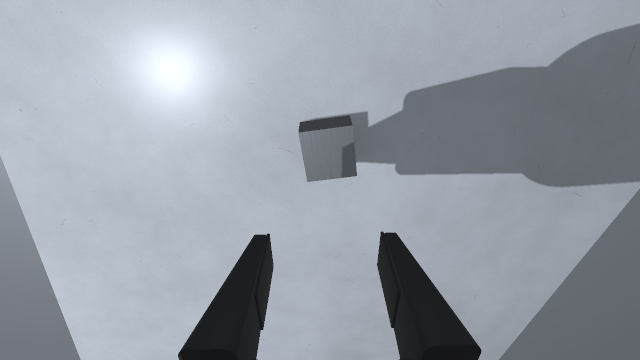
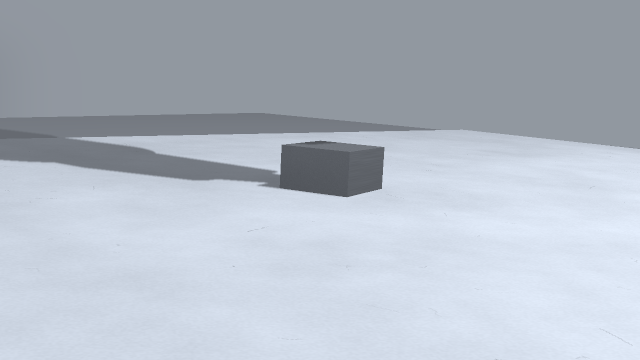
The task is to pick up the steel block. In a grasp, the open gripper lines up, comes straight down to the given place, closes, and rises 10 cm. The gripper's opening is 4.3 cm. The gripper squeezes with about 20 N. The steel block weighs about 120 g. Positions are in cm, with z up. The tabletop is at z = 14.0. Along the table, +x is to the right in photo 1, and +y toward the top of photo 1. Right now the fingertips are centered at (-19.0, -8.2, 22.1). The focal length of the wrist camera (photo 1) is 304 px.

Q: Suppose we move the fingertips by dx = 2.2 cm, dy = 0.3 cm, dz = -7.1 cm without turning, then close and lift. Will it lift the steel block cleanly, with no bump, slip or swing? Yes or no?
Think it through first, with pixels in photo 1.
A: Open fingertips: (323, 163) and (395, 162)
Their height above the table: 1.1 cm
Way in: a finger hits the steel block at (323, 179).
Answer: No

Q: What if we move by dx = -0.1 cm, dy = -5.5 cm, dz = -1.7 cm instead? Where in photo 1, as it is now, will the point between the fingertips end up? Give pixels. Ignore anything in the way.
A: (321, 302)

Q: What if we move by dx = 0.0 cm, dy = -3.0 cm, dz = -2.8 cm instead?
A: (323, 254)
